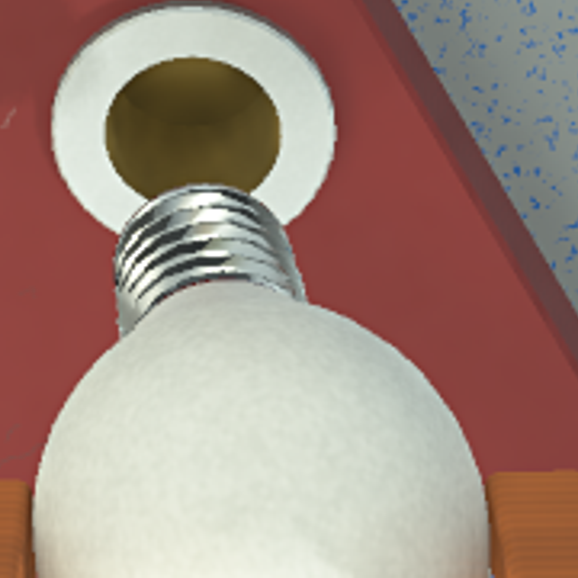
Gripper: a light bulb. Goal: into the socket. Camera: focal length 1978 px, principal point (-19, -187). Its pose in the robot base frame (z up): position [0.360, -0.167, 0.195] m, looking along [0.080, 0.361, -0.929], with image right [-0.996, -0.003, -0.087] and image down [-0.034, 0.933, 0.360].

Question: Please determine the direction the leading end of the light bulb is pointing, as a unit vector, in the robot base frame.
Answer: [0.10, 0.03, -0.99]
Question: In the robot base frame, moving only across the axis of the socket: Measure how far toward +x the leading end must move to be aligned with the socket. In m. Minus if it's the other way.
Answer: 0.001
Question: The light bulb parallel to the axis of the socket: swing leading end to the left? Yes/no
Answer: No
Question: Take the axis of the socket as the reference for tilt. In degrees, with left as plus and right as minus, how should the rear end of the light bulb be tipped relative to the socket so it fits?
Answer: +6°
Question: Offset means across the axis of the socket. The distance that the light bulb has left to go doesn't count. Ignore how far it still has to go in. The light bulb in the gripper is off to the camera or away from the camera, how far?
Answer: Away from the camera, 4 mm.
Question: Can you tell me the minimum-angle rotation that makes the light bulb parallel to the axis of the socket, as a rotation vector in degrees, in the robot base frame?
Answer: [-2, 6, 0]
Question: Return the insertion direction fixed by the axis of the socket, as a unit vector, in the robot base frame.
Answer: [0.00, 0.00, -1.00]
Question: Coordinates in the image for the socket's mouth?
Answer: (192, 135)
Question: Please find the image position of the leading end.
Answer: (200, 258)
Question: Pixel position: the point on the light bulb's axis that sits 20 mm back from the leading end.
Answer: (228, 388)
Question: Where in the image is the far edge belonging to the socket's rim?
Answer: (194, 211)
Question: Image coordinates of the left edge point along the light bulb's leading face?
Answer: (118, 263)
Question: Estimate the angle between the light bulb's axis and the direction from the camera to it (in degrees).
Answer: 32
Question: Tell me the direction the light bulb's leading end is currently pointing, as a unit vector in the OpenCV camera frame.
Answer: [-0.01, -0.33, 0.94]
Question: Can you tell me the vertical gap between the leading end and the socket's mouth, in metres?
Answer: 0.016
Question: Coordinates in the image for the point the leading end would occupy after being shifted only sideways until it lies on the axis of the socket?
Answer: (194, 222)
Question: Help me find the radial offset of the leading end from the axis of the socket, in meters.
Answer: 0.004
